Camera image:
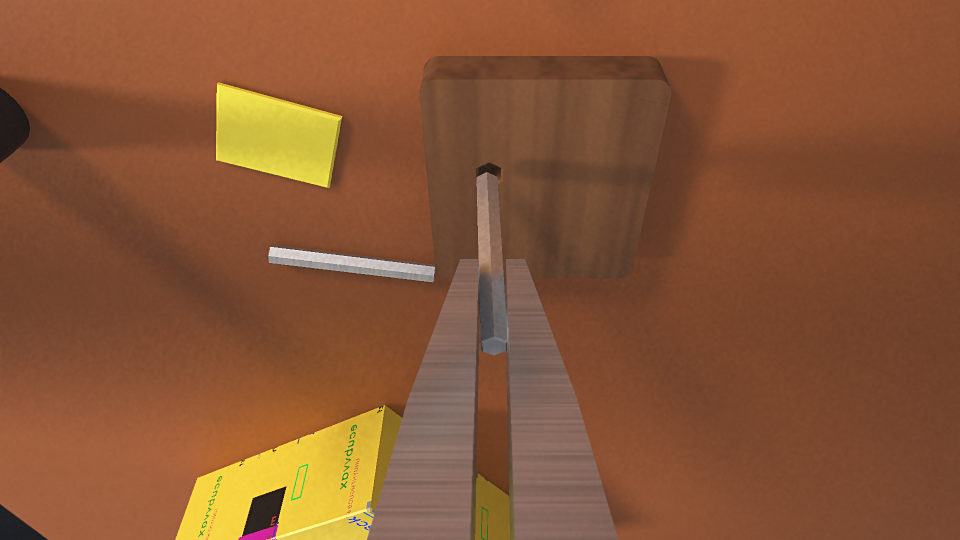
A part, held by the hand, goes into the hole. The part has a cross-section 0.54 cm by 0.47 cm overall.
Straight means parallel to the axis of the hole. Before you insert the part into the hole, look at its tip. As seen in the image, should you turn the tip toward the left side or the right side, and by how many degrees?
The right side, 2 degrees

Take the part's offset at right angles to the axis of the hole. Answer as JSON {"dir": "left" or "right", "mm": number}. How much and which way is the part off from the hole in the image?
{"dir": "left", "mm": 0.6}

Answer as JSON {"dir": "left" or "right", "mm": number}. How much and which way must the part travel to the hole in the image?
{"dir": "right", "mm": 0.6}

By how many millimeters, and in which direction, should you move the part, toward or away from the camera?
2.5 mm away from the camera

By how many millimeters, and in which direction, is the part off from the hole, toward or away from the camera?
2.5 mm toward the camera

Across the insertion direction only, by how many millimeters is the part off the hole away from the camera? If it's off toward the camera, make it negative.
-2.5 mm
